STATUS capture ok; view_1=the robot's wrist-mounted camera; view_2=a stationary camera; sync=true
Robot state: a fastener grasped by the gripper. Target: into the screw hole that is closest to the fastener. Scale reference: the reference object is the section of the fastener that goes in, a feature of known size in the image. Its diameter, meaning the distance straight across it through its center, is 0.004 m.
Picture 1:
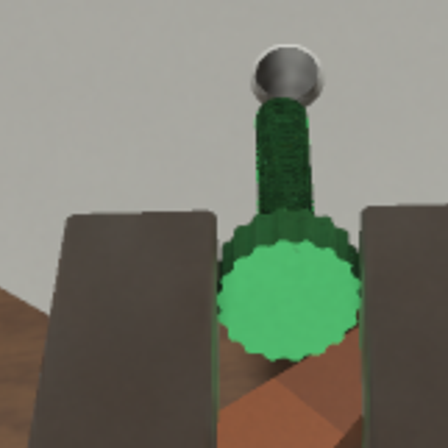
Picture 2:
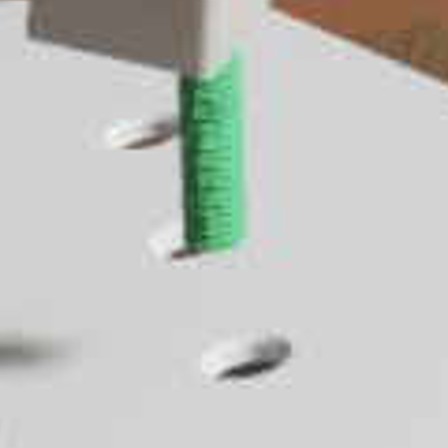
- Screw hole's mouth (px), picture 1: (287, 78)
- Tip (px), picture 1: (281, 118)
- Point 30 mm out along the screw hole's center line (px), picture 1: (288, 264)
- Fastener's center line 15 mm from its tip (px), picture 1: (286, 236)
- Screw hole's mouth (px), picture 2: (246, 356)
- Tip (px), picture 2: (215, 239)
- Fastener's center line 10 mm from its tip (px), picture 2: (210, 90)
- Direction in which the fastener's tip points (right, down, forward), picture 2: [-0.03, 0.94, 0.34]
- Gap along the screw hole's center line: 8.3 mm
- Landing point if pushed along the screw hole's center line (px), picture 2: (236, 360)
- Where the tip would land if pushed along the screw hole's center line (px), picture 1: (281, 73)
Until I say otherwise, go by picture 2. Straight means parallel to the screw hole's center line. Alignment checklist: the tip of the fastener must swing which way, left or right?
right
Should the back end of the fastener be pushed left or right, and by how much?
Left, 7°
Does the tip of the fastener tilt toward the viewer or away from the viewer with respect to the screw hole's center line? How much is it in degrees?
2° away
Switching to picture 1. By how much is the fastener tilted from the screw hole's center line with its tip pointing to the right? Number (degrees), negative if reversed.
-1
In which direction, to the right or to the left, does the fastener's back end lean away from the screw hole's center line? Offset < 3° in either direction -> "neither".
neither
